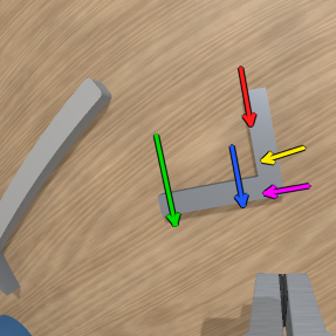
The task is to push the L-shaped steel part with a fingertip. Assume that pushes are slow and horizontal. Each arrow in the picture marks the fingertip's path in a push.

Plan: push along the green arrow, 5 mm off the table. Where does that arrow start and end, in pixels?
From (156, 135) to (175, 224)

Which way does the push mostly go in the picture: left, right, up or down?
down

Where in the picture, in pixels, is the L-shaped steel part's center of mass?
(236, 169)

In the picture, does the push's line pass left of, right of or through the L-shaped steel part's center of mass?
Left of it

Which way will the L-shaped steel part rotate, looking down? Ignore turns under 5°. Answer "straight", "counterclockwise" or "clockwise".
counterclockwise
